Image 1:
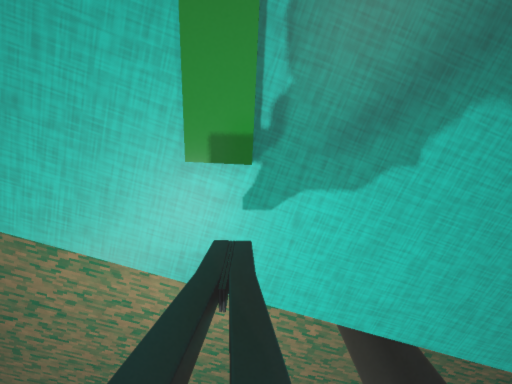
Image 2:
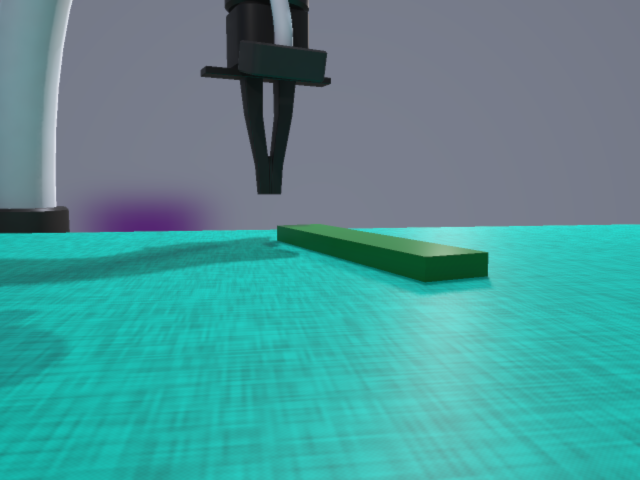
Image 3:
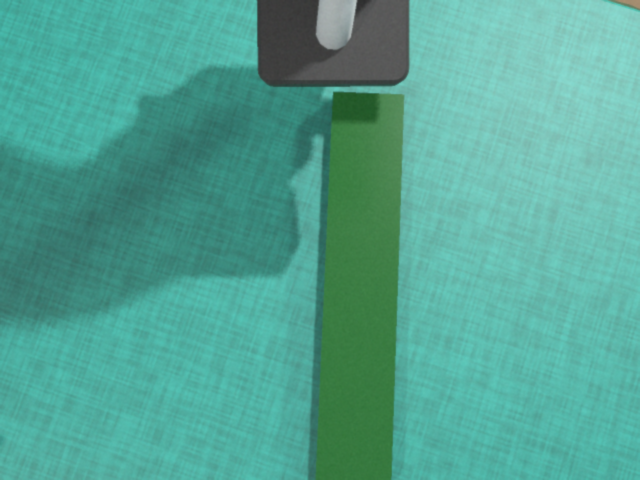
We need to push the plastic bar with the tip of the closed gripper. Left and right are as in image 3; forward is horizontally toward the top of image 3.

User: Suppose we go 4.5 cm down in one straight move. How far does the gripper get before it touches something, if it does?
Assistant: About 3.7 cm
